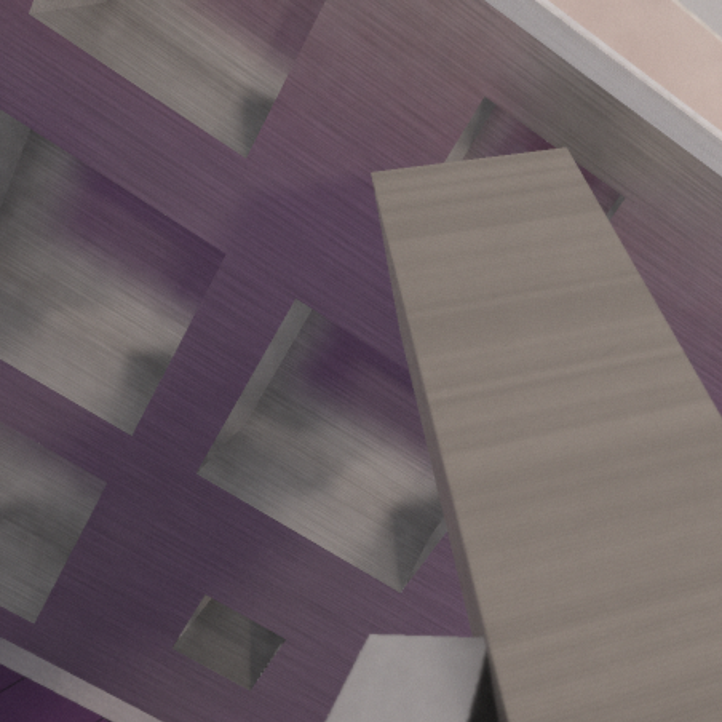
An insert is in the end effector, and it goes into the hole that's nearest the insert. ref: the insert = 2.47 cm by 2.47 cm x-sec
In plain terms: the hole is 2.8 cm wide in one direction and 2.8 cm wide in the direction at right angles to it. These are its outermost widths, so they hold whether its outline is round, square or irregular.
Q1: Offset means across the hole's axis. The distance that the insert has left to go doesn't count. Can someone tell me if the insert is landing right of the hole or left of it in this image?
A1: It's landing right of it.
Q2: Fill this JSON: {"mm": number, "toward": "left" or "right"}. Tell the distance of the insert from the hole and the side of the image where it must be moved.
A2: {"mm": 4, "toward": "left"}
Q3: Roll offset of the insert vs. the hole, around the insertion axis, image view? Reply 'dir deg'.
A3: ccw 35
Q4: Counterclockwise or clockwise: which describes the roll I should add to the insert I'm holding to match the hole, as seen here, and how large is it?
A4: Clockwise, 35°.
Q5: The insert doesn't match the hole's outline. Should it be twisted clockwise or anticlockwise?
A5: clockwise
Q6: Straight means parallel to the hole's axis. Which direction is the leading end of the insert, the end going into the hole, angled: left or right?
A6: left
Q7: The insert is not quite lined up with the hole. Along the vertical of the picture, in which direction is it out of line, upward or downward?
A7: Upward
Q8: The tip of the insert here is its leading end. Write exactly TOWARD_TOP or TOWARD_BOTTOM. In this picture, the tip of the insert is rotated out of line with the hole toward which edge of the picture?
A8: TOWARD_TOP
